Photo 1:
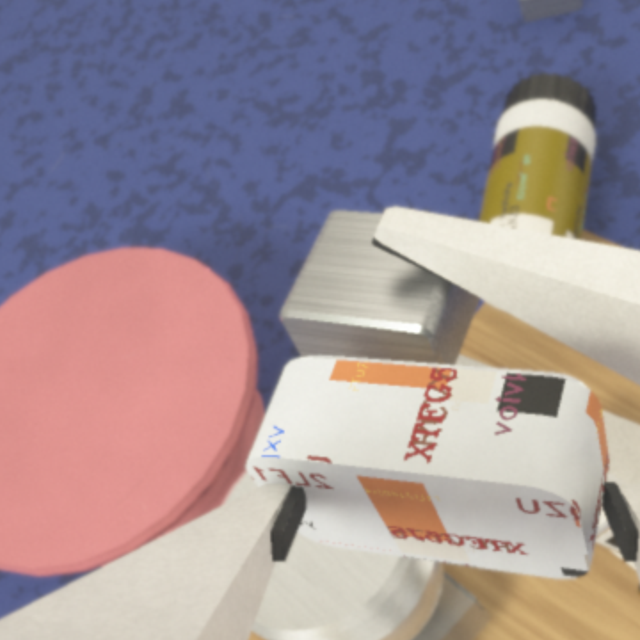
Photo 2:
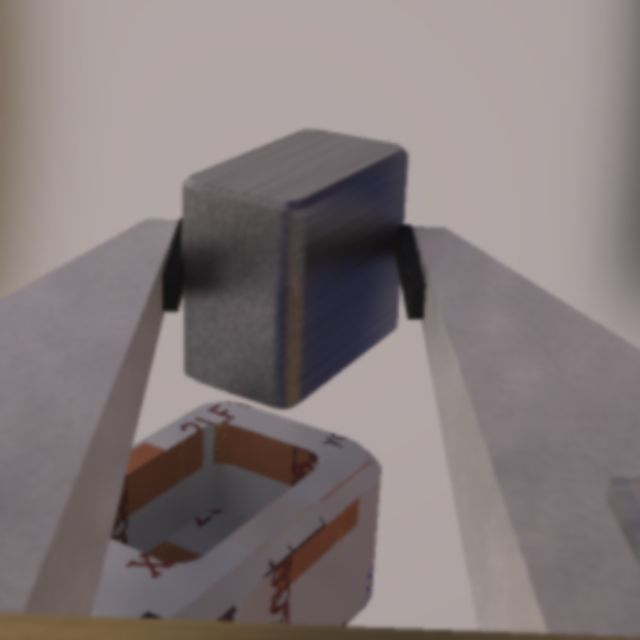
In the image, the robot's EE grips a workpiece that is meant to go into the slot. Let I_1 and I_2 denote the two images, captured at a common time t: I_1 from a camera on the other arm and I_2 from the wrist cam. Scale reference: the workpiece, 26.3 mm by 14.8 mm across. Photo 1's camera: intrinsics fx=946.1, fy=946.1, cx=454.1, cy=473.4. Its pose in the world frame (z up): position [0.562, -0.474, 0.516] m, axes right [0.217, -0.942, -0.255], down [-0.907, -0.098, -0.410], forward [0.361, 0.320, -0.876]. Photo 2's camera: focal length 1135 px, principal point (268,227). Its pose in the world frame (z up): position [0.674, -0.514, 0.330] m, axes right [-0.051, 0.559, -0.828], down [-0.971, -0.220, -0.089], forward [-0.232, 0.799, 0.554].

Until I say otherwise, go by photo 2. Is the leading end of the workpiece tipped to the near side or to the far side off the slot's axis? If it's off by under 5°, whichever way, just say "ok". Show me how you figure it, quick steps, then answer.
If it were straight, the workpiece would be seen about 67° from end-on
It's seen about 64° from end-on
Its tail end leans 67 - 64 = 3° to the near side, so its leading end points to the far side
Answer: ok
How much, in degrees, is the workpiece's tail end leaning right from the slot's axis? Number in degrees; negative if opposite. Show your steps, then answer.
Leading end at (295,352)
20 mm back along its center line: (300,186)
If it were straight, that would be at (304,183)
The difference has a component of 3.8 px left
At about 9.16 px/mm, that's 3.8 / 9.16 = 0.4 mm
Its tail end leans asin(0.4 / 20) = 1° that way, so its leading end points right
Answer: -1
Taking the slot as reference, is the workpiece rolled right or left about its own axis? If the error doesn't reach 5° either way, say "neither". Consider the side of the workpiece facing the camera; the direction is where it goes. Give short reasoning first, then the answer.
Across its leading end, its midline runs from (247,337) to (346,367)
Matched to the slot, that would run from (247,337) to (345,367)
So it's rolled about 0°
Answer: neither
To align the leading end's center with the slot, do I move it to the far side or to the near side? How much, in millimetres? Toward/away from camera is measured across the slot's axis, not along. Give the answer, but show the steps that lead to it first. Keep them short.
Photo 2: leading end at (295,352), slot at (202,485)
Photo 1: leading end at (363,351), slot at (438,410)
Let g be the gap along the axis, d the offset away from photo 2's camera, and s the offset to the right in photo 2
s ≈ 9.7 mm
In photo 2 it looks 15.0 mm out along the axis: 0.87 g + 0.5 d - 0.02 s = 15.0
In photo 1 it looks -14.0 mm across the axis (right is positive): -0.98 d - 0.18 s = -14.0
Solving: g = 10.3 mm, d = 12.5 mm
Answer: 12.5 mm to the near side
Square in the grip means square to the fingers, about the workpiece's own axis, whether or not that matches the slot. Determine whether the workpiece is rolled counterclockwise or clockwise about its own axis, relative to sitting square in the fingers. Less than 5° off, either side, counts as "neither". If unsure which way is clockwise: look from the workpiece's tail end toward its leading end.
clockwise
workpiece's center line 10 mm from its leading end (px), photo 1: (384,303)
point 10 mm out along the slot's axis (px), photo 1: (455,355)
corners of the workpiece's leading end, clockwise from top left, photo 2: (184,378), (302,302), (396,328), (287,412)
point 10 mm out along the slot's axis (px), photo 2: (204,399)
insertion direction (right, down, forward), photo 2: [-0.04, 0.96, 0.29]
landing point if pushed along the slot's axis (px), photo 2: (291,434)
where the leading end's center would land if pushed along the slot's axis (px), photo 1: (343,406)
